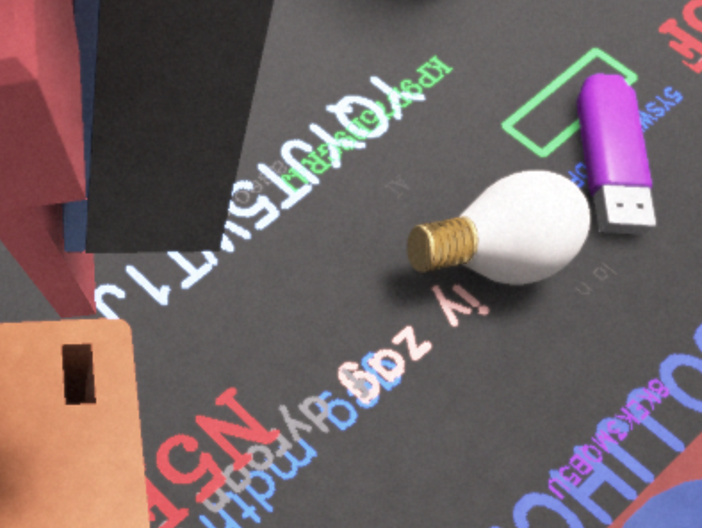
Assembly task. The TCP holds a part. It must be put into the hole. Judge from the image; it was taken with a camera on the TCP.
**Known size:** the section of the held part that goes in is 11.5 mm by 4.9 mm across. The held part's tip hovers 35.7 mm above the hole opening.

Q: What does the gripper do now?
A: Swing the part's rear end 10° right and 18° away from the camera, pivoting on its tip. Shift the part 1.6 mm right and 3.2 mm away from the camera. Then push it straight in.

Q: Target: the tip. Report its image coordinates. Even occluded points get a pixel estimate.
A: (77, 276)

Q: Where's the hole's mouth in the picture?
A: (78, 373)

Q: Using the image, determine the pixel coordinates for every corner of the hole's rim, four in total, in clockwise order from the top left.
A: (61, 344), (91, 343), (96, 403), (65, 405)

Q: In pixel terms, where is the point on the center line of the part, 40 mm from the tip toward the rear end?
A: (8, 156)

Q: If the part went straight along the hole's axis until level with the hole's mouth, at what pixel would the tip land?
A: (68, 388)

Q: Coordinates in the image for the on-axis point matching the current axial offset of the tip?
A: (90, 257)

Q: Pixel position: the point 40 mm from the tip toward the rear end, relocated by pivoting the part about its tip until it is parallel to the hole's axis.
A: (97, 33)
